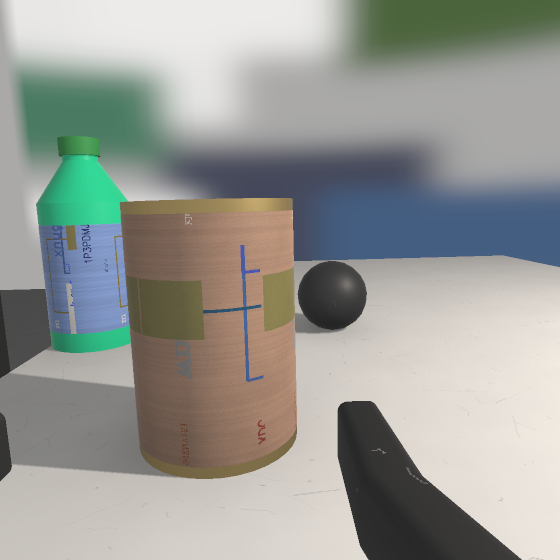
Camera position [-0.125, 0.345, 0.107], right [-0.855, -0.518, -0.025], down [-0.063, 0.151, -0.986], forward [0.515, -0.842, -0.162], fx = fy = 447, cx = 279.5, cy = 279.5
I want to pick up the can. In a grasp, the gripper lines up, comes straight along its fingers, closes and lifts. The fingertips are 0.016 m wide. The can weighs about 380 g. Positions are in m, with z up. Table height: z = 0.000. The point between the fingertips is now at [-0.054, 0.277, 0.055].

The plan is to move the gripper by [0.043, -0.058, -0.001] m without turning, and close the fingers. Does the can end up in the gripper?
No
